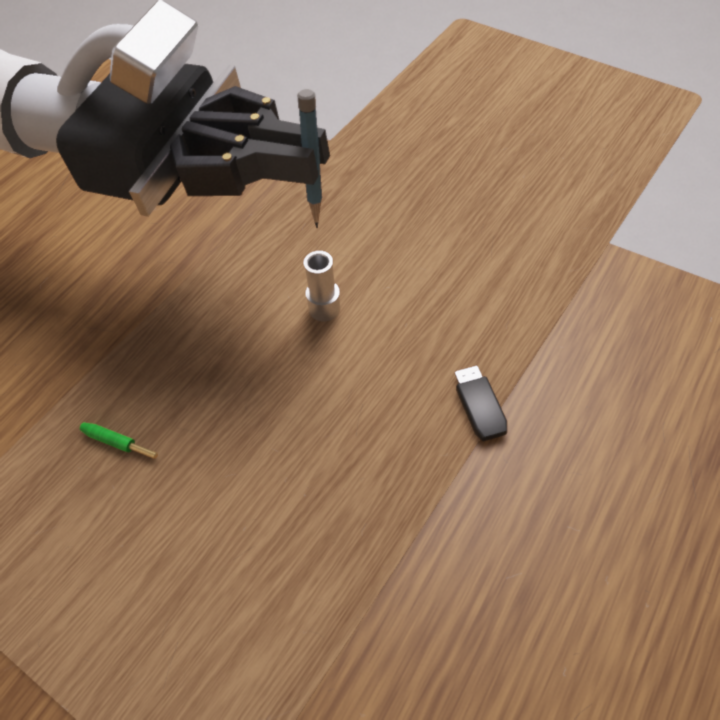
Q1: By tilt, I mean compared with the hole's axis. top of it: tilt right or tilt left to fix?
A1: left

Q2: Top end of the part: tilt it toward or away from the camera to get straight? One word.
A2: toward

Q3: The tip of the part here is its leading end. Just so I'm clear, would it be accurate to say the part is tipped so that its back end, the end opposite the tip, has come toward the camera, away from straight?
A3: No

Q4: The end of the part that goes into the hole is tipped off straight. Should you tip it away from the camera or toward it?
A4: away

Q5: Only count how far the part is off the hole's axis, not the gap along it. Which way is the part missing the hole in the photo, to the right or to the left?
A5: It's missing it to the right.

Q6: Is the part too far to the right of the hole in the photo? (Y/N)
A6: Y

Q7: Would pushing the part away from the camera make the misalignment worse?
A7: Yes
